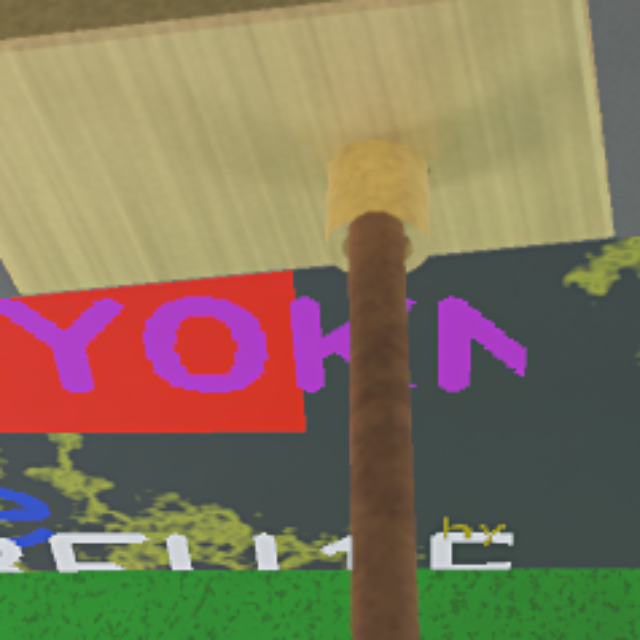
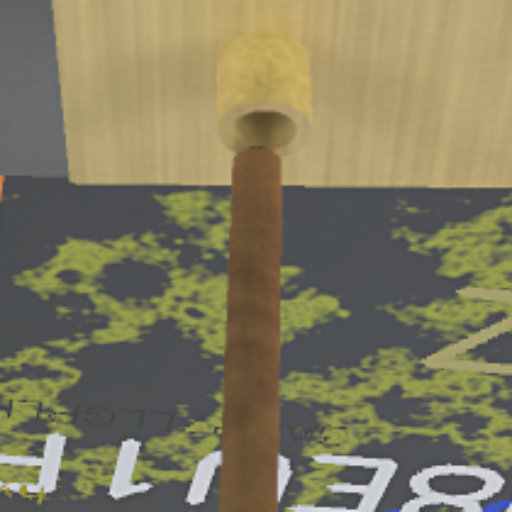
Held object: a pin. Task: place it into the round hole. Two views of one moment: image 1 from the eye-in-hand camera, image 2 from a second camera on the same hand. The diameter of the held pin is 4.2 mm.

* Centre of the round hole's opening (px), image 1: [377, 247]
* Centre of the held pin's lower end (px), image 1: [376, 222]
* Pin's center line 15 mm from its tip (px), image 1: [380, 401]
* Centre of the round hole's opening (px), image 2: [264, 130]
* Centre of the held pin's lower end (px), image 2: [257, 156]
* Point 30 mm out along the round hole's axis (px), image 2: [268, 489]
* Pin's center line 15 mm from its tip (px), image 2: [253, 319]
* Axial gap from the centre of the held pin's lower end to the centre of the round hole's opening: 0.2 mm
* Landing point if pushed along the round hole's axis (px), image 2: [257, 155]
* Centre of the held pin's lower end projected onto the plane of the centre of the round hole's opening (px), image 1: [376, 220]

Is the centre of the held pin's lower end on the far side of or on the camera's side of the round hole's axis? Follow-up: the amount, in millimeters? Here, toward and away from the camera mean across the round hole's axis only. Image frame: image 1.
3.5 mm to the camera's side

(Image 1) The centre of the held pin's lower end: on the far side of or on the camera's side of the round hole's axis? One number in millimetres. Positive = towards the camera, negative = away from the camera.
+3.5

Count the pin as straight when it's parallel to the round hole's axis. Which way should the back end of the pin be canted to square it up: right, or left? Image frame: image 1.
It should be canted left.

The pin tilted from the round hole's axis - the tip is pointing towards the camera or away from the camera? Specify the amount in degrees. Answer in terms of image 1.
0°

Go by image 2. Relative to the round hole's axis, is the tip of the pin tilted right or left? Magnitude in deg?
2° right

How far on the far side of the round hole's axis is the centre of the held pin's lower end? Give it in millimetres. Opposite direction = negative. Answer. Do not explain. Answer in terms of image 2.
+3.5

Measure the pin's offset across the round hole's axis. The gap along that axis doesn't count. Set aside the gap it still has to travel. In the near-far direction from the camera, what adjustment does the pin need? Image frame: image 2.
Move it nearer the camera.
